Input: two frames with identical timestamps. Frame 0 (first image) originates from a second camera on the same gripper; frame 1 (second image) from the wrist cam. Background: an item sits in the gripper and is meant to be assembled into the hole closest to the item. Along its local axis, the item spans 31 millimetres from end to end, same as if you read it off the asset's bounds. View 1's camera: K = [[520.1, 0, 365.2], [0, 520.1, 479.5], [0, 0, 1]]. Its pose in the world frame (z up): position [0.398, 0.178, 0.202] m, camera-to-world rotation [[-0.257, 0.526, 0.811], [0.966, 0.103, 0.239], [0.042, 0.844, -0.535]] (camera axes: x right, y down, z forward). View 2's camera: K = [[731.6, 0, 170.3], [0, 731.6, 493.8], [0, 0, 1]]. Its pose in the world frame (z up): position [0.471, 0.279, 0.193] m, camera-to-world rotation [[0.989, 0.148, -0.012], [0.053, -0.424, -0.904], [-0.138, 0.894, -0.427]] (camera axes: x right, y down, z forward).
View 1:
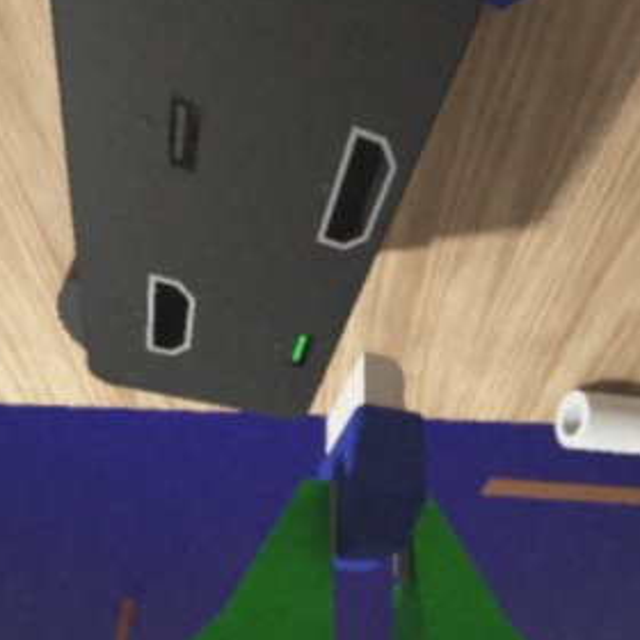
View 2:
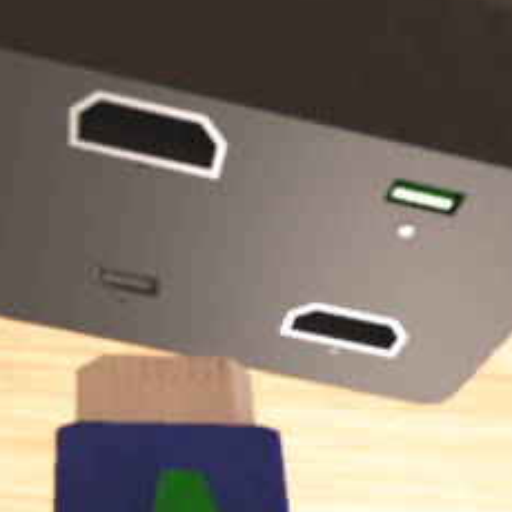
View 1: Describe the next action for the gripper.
Swing the item's back end 3° right and 10° towards the camera, pivoting on its leading end. Twist it 3° clockwise, as seen from its back end. Move the item 0.6 mm right and 9.5 mm towards the camera. Then guide it straight in.
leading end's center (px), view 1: (366, 391)
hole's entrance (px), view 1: (357, 196)
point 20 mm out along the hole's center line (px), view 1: (361, 253)
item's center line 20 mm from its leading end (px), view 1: (365, 493)
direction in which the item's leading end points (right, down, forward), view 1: [0.00, -0.92, 0.38]
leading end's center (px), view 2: (164, 373)
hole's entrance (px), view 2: (147, 133)
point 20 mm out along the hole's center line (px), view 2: (127, 225)
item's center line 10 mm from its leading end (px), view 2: (166, 440)
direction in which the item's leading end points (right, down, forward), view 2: [-0.04, -0.91, 0.42]
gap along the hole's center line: 46.7 mm
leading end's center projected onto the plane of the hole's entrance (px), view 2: (206, 129)
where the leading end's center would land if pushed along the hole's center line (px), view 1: (357, 238)

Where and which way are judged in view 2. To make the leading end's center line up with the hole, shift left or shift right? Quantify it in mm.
8.9 mm left

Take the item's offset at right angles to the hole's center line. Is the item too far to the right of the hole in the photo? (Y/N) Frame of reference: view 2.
Y
